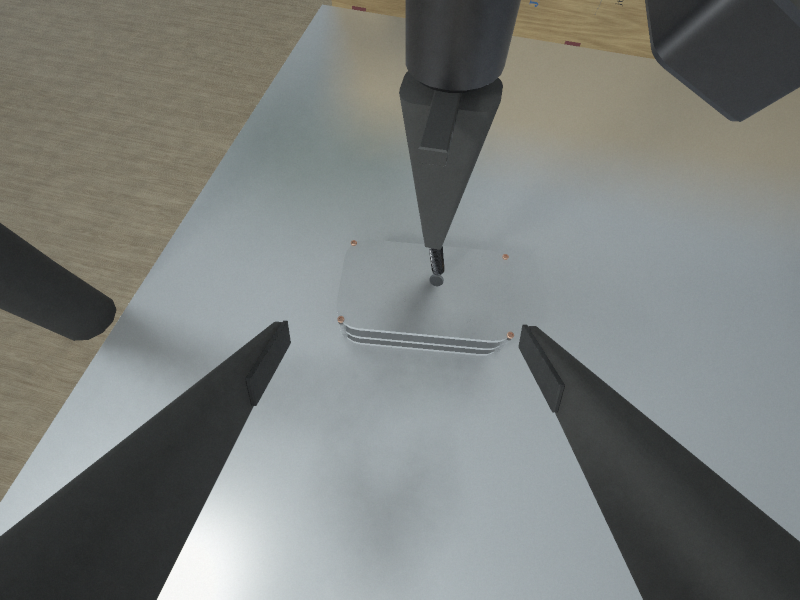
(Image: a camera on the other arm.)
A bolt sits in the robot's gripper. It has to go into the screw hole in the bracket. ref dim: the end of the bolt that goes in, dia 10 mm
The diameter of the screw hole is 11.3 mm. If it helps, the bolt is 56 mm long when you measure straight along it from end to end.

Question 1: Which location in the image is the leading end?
(438, 270)
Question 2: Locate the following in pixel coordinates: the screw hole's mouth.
(436, 280)
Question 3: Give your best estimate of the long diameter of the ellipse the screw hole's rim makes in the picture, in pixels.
14 px
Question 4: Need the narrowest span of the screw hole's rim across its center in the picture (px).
12 px
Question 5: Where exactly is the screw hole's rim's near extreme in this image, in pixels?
(435, 286)
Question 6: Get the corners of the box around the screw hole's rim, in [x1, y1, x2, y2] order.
[429, 273, 443, 286]
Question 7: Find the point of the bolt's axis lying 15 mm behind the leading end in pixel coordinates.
(437, 259)
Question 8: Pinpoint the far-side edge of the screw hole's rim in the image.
(438, 274)
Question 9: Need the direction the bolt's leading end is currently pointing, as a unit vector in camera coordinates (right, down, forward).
[0.17, 0.49, 0.86]
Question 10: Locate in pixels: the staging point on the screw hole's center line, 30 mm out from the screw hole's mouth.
(442, 259)
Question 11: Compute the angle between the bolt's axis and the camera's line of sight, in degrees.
34.0°
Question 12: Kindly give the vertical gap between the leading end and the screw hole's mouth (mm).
5.9 mm
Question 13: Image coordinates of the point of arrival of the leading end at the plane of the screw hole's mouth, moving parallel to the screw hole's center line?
(437, 274)
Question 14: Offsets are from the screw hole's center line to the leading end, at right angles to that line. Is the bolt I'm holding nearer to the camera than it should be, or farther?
It's farther than it should be.
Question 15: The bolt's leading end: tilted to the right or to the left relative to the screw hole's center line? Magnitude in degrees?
Right, 11.9°
